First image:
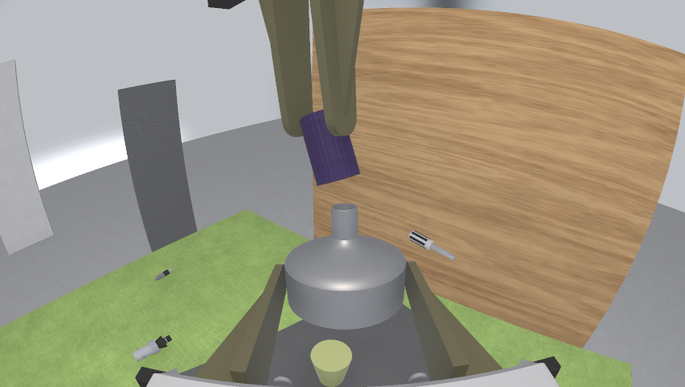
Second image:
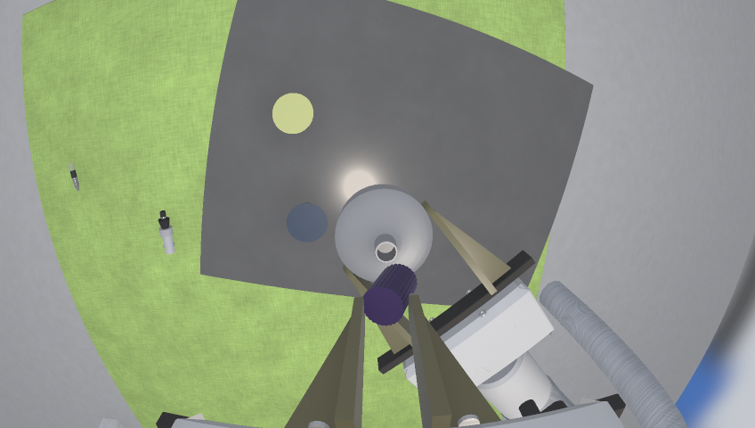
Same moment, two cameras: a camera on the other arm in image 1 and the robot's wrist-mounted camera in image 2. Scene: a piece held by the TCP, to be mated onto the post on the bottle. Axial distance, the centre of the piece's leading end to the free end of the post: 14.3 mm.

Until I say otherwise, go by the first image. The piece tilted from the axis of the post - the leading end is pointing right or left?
right
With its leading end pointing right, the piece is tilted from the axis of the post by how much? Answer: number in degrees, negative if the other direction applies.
+14.7
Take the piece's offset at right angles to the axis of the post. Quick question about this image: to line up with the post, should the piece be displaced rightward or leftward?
It should be displaced rightward.
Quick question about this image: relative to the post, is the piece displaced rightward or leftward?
It's displaced leftward.
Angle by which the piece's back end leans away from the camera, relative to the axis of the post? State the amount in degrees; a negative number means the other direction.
+12.4
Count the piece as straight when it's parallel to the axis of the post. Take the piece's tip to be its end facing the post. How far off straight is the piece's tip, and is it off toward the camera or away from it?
12.4°, toward the camera
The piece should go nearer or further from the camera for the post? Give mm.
Further, 10.9 mm.
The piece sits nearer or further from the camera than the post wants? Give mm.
Nearer, 10.9 mm.
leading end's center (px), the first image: (338, 179)
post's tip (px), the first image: (344, 206)
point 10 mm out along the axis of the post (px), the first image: (343, 184)
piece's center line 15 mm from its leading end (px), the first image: (328, 144)
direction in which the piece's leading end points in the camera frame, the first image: [0.27, 0.96, 0.02]
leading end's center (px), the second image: (398, 281)
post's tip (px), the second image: (386, 252)
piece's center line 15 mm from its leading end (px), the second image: (390, 294)
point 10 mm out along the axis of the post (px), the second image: (387, 259)
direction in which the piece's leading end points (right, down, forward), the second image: [0.30, -0.21, 0.93]
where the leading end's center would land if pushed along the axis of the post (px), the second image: (396, 270)
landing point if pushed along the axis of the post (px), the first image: (339, 214)
